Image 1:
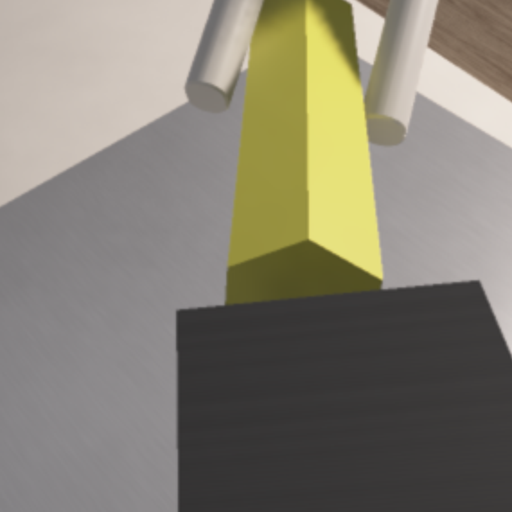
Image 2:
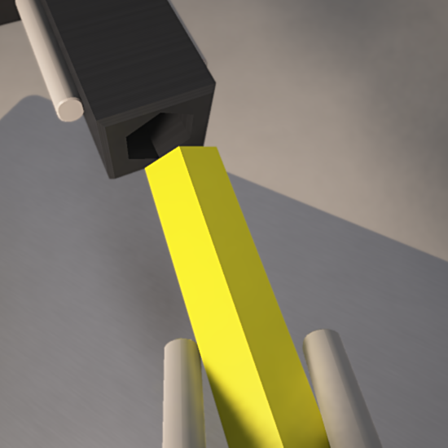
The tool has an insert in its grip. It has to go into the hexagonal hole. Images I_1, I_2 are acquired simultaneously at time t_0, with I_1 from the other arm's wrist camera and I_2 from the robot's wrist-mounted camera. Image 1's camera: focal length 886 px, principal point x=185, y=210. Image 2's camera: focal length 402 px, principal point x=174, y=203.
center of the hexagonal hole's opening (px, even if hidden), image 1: x=327, y=374
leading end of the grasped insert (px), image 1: x=300, y=306
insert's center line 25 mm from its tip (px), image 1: x=300, y=217
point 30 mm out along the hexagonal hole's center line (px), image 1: x=303, y=252
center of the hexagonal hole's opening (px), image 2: x=160, y=137
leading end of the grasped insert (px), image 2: x=182, y=167
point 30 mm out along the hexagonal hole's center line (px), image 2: x=193, y=206
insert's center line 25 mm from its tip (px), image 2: x=204, y=230
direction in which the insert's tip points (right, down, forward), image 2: [-0.28, -0.88, 0.38]
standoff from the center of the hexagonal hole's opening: 15.0 mm
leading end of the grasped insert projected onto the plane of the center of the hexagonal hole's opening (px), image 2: x=166, y=134
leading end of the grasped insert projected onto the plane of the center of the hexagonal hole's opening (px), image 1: x=311, y=372
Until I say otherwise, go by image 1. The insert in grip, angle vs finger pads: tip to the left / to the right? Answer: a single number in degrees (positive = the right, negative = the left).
13
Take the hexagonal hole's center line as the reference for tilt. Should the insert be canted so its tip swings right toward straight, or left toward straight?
Right
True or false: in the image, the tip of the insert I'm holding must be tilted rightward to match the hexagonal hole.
True
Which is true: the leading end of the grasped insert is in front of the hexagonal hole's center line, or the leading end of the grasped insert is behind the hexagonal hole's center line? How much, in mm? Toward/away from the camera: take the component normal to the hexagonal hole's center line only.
1.0 mm in front
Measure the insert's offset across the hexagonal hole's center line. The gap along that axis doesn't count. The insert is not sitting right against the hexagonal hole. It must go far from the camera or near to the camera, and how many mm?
Far from the camera, by 1.0 mm.
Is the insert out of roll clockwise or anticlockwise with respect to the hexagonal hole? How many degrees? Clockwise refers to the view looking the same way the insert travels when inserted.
8° anticlockwise
